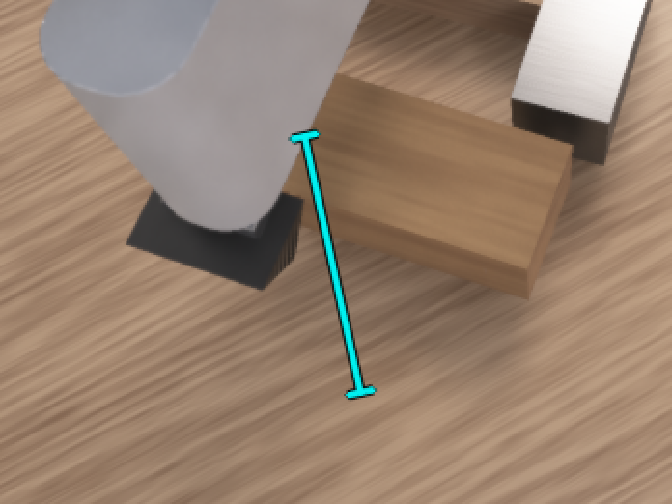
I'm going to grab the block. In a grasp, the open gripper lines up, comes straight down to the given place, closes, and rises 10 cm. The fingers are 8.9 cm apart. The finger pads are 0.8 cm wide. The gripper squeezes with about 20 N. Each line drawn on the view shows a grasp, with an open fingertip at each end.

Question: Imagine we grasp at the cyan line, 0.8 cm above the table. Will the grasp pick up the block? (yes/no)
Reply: no
